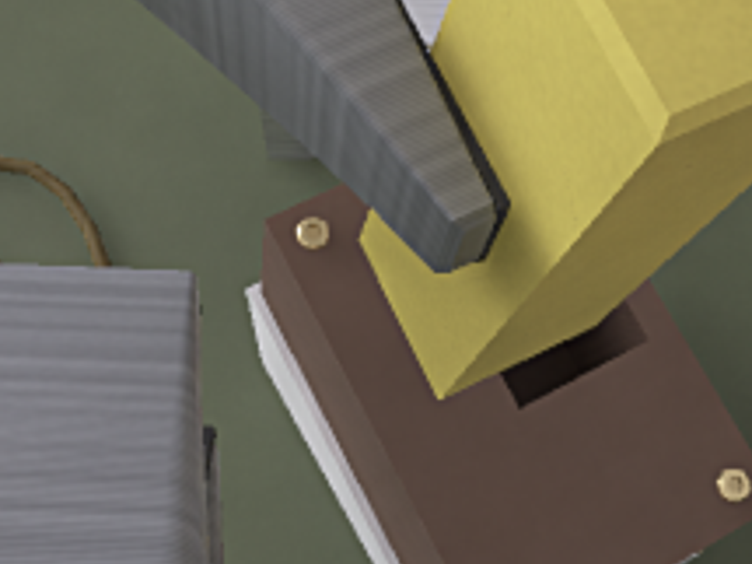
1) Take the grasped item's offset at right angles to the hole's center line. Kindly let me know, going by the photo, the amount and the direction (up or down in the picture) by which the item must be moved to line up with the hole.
Up, 6 mm

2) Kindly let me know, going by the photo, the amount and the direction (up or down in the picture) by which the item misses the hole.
Down, 6 mm

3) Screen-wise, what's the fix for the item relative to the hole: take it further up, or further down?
Take it further up on the screen.

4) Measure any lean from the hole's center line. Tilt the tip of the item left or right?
Right

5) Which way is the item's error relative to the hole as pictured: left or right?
Left

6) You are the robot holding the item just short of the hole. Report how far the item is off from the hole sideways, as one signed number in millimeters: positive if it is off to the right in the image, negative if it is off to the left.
-16 mm

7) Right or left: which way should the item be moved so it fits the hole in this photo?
right
